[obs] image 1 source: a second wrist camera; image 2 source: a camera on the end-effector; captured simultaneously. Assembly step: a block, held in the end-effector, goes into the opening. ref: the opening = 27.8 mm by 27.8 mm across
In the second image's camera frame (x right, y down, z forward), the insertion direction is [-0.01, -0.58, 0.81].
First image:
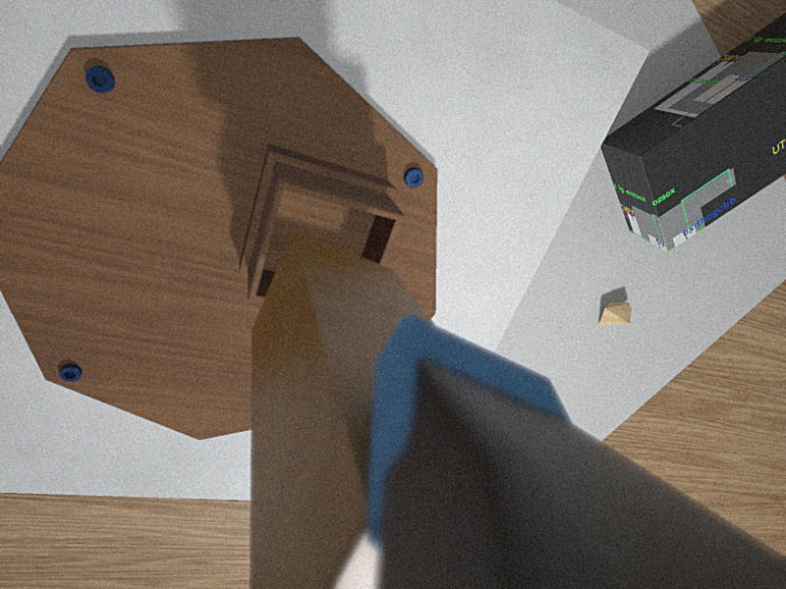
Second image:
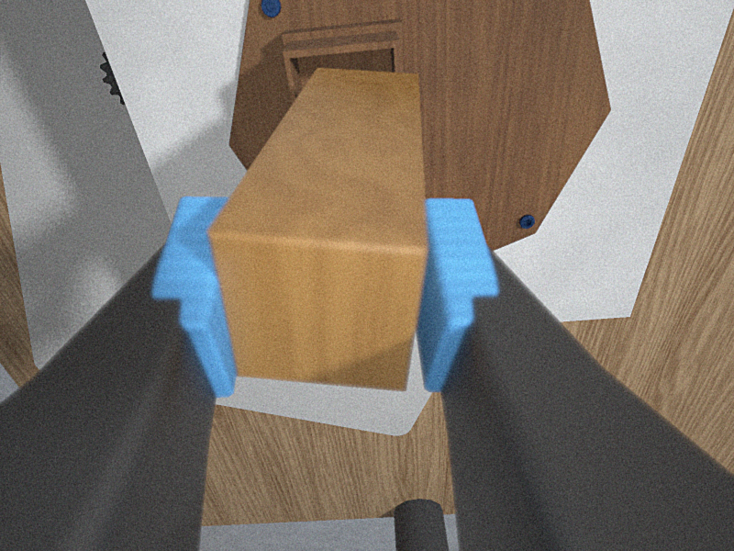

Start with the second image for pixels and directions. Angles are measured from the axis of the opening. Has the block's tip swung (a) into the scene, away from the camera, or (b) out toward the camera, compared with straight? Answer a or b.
b

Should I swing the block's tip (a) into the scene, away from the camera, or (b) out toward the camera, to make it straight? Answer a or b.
a

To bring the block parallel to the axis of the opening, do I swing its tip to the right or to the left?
left

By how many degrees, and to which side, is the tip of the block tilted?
5° to the right

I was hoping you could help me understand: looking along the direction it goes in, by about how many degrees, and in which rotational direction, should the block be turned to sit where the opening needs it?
7° counterclockwise

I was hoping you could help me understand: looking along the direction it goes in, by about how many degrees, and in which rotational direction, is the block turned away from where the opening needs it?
7° clockwise
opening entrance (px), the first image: (325, 257)
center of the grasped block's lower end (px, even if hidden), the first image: (323, 298)
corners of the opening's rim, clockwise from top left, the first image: (283, 189), (396, 219), (360, 315), (255, 295)
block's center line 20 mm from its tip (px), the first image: (336, 339)
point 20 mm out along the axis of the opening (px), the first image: (338, 297)
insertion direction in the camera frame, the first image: [-0.24, -0.47, 0.85]
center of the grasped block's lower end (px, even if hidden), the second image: (365, 120)
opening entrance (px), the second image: (346, 107)
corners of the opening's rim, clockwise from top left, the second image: (288, 58), (394, 47), (398, 150), (305, 159)
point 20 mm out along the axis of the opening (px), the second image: (345, 130)
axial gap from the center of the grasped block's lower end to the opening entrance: 11.8 mm
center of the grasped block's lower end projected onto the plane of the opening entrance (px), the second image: (365, 108)
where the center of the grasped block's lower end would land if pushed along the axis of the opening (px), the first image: (317, 275)

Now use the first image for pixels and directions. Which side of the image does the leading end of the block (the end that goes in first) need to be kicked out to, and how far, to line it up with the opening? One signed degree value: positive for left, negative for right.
-2°

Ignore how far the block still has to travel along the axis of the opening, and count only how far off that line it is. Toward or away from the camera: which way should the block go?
Toward the camera

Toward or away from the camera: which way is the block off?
Away from the camera
